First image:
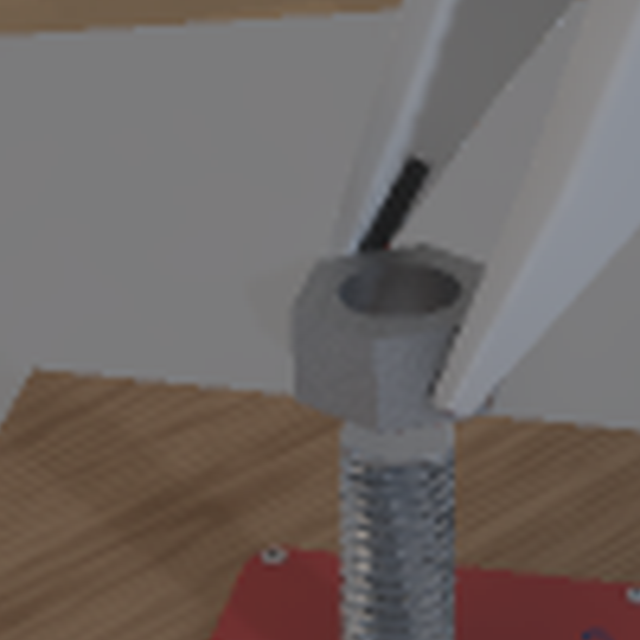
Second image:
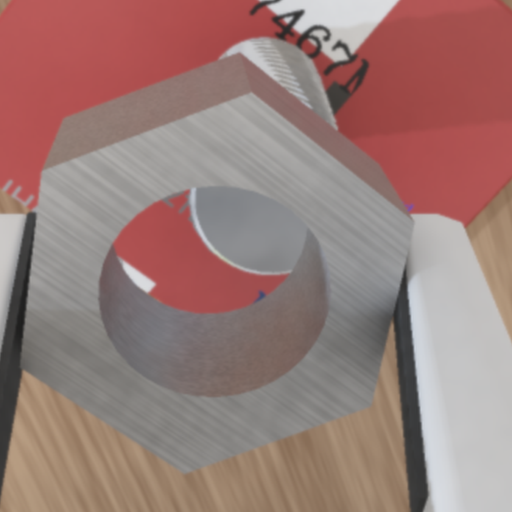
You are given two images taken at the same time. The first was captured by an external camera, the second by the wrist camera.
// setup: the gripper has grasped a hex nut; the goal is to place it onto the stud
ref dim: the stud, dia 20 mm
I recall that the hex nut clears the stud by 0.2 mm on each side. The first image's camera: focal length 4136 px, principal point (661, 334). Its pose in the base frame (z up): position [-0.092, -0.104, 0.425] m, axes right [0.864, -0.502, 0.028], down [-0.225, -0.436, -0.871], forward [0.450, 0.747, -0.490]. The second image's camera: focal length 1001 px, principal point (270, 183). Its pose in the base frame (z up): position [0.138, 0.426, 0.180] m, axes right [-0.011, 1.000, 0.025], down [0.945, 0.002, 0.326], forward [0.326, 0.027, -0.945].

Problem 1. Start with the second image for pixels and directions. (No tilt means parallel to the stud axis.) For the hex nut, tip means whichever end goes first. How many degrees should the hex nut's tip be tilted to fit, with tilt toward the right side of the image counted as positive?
3.6°

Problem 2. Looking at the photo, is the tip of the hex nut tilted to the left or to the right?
To the left.

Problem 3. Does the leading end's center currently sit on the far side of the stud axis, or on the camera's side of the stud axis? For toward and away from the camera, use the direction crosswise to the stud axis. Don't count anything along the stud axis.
Camera's side

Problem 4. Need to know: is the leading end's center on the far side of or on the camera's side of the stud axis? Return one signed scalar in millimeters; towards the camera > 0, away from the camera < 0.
2

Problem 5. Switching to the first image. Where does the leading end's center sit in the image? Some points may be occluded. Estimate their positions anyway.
(403, 383)

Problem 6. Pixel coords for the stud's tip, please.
(397, 432)

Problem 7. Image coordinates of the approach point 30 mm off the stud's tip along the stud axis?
(397, 275)

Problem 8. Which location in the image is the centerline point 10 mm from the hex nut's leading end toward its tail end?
(401, 329)

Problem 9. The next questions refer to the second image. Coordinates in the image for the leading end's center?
(210, 225)

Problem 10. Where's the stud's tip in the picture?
(272, 202)

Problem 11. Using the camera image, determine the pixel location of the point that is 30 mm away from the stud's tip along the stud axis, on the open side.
(281, 317)

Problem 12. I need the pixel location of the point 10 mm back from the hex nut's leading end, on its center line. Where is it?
(213, 263)

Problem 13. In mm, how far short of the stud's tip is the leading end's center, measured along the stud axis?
14 mm

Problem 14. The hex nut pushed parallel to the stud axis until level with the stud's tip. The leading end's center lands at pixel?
(213, 182)

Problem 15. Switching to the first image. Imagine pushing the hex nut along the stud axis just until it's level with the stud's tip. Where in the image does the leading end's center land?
(403, 454)

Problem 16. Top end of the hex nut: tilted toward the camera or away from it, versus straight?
Away

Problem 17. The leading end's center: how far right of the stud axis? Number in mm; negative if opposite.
1

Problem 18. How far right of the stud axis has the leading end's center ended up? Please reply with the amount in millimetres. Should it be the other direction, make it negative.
1

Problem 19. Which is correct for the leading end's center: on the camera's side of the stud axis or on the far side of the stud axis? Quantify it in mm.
7 mm to the camera's side
